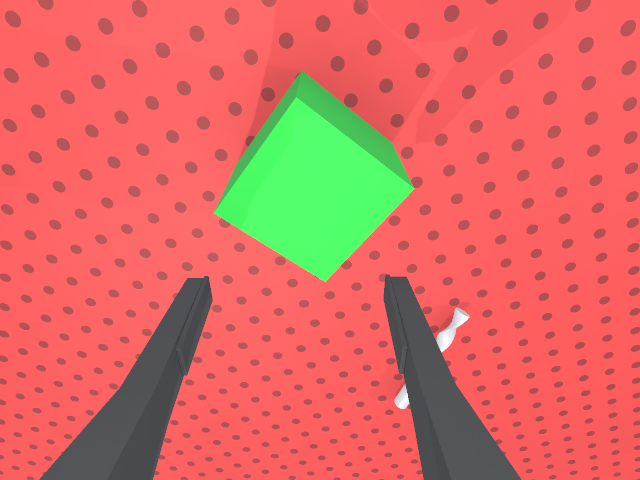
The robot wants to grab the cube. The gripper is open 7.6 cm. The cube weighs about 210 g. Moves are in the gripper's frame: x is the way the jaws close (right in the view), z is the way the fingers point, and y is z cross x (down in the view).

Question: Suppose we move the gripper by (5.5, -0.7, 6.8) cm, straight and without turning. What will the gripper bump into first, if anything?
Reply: The cube
